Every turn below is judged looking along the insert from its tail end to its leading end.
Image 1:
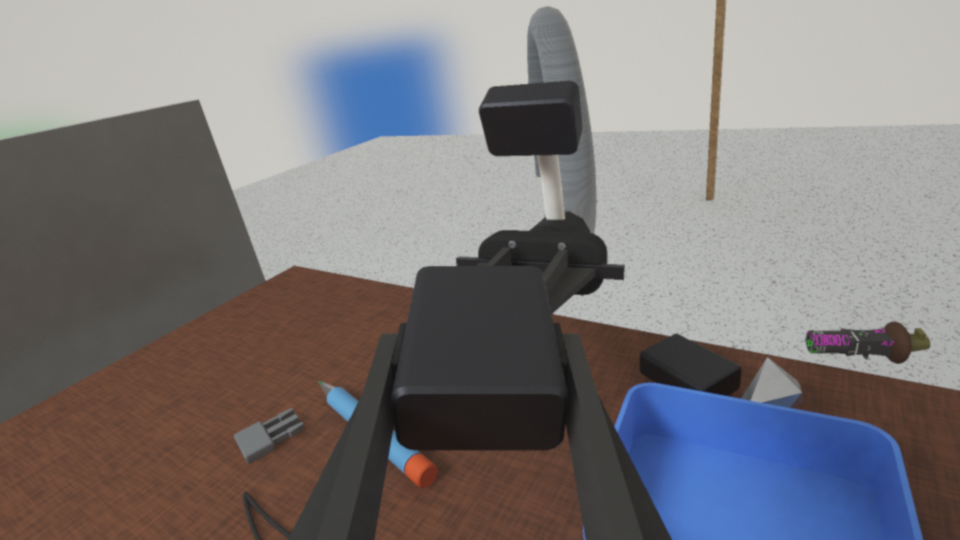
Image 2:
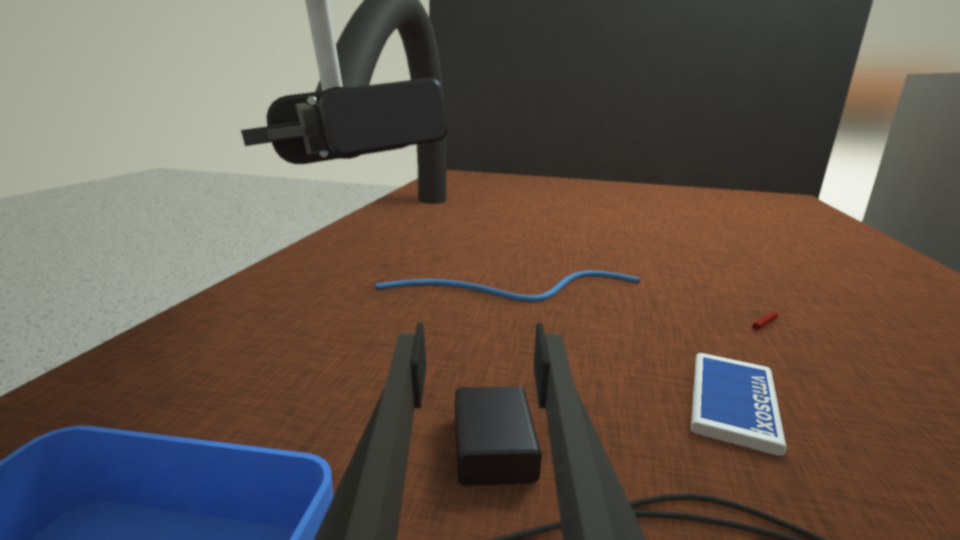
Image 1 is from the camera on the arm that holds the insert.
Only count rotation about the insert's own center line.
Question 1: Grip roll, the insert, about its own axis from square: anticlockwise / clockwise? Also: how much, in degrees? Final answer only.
0 degrees
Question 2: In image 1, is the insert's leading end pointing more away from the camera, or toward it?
away
